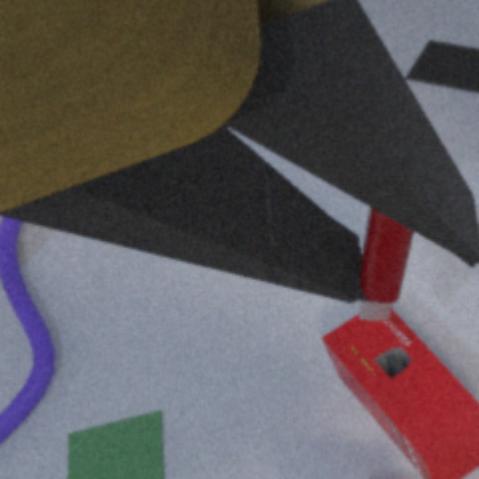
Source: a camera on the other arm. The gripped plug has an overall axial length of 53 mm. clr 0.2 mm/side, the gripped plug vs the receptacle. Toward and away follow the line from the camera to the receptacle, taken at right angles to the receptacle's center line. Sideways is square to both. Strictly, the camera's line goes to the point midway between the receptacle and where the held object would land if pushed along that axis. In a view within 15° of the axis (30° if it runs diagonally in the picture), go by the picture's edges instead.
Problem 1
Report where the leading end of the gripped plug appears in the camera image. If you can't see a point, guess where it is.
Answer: (375, 307)
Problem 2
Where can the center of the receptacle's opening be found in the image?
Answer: (394, 361)
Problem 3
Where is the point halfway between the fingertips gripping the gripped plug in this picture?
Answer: (414, 251)
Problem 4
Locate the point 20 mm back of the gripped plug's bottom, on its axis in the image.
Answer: (383, 262)
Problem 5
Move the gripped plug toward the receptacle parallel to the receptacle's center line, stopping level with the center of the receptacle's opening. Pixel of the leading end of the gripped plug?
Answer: (396, 363)
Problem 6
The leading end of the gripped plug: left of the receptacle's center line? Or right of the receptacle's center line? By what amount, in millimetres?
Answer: 0.3 mm right
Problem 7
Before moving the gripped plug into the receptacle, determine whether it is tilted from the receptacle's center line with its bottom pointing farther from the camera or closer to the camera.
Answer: farther
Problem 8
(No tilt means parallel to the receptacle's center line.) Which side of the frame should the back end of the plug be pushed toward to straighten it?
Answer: Left
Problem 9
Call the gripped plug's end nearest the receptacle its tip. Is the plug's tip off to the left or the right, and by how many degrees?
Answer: The left, 16°
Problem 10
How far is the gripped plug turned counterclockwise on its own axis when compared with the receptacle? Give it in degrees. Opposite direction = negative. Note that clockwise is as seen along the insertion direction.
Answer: -36
